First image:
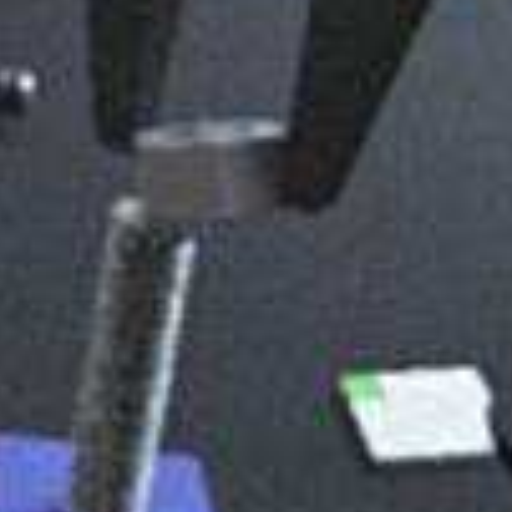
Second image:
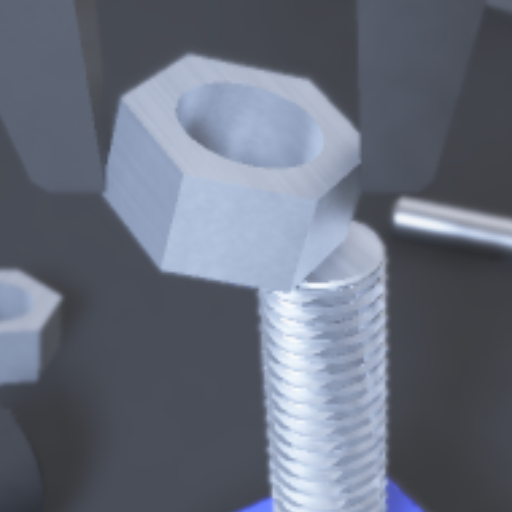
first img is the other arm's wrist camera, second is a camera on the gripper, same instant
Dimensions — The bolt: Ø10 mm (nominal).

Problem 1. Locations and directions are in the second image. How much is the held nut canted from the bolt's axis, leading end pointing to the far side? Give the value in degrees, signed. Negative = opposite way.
+3

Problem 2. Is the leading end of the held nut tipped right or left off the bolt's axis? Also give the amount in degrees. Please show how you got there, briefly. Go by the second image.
Leading end at (224, 219)
10 mm back along its center line: (255, 106)
If it were straight, that would be at (215, 100)
The difference has a component of 39.5 px right
At about 14.2 px/mm, that's 39.5 / 14.2 = 2.8 mm
Its rear end leans asin(2.8 / 10) = 16° that way, so its leading end points left
=> 16° left

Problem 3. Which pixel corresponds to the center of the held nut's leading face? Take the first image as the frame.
(213, 209)

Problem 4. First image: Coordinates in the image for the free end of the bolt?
(154, 213)

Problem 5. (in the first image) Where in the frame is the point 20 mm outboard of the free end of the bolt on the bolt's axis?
(185, 42)

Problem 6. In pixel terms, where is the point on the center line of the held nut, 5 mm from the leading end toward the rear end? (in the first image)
(210, 164)

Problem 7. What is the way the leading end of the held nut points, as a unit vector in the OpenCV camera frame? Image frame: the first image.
[0.07, 0.99, 0.13]

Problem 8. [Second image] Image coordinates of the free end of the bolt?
(320, 248)

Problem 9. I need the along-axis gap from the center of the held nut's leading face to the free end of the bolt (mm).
2.6

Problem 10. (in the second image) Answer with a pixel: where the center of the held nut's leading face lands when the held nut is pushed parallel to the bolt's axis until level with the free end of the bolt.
(227, 249)

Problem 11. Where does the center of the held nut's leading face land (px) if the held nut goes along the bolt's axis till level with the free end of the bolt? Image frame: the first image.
(209, 231)

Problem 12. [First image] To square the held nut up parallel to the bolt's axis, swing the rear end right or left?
Right
